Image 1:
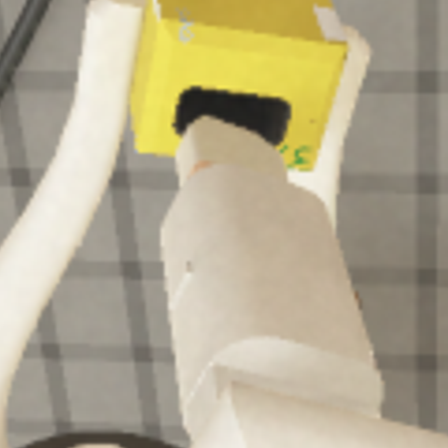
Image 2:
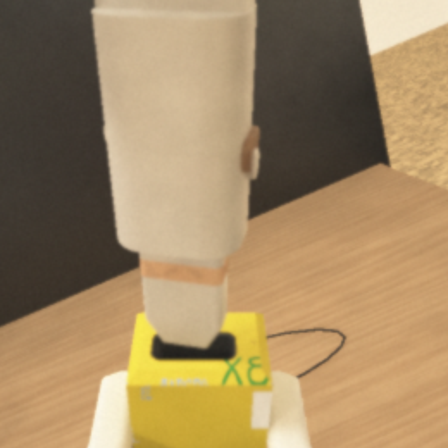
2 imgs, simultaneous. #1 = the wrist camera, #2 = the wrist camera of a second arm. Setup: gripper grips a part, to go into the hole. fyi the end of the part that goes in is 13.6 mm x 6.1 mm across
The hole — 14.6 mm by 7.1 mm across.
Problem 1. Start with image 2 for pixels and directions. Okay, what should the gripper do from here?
Twist the part 13.3 deg anticlockwise, as seen from its rear end. Shift the part 0.12 cm to the right and 0.12 cm further from the camera. Then push it straight in.

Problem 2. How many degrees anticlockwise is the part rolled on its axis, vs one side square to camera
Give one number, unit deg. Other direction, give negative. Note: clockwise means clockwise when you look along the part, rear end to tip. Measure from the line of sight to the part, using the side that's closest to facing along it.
-16.1
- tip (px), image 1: (225, 135)
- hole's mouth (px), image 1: (232, 118)
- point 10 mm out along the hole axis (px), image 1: (241, 158)
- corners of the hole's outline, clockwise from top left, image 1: (183, 88), (290, 102), (278, 146), (174, 134)
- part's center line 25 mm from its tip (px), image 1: (249, 245)
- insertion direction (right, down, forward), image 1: [-0.18, -0.64, 0.75]
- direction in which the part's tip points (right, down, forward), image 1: [-0.18, -0.62, 0.76]
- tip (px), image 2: (187, 338)
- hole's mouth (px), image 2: (193, 345)
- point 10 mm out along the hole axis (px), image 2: (193, 302)
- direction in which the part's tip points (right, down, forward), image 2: [0.01, 0.81, 0.59]
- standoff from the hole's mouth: 0.28 cm
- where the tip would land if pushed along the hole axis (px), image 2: (187, 350)
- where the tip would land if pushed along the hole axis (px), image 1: (222, 124)

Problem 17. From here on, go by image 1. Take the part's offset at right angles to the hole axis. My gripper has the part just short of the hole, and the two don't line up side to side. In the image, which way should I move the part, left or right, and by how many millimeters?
Right, 1.5 mm

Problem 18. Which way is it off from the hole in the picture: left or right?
Left

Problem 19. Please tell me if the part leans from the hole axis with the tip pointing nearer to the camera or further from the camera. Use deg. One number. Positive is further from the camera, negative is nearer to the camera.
1.1

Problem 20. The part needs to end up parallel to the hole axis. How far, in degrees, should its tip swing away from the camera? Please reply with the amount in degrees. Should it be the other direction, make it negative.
-1.1
